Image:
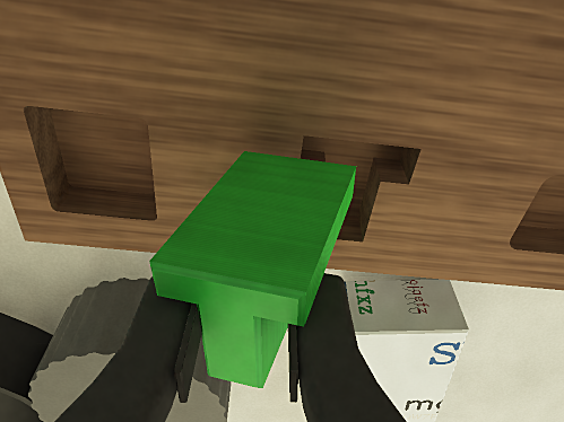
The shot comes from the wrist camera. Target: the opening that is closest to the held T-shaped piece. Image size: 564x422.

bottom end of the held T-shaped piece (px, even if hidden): (298, 207)
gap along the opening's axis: 5.4 mm
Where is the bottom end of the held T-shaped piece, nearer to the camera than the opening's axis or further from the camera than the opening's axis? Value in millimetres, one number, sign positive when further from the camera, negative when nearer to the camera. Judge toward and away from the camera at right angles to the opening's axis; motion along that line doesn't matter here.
-2.0
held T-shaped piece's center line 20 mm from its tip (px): (267, 264)
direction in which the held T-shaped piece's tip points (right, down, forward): [0.28, -0.65, 0.71]
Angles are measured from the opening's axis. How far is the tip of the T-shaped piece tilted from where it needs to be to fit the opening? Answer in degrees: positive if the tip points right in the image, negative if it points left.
+15°
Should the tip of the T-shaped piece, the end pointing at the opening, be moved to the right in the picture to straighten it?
No
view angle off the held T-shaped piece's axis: 33°
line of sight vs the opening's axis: 31°
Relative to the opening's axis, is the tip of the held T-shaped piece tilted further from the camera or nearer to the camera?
further
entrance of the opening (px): (350, 195)
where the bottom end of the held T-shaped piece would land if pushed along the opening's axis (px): (297, 193)
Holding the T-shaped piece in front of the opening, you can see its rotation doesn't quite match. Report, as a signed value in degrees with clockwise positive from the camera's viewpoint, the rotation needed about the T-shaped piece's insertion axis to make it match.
+6 degrees
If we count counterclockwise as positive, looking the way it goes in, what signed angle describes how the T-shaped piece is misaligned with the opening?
6°
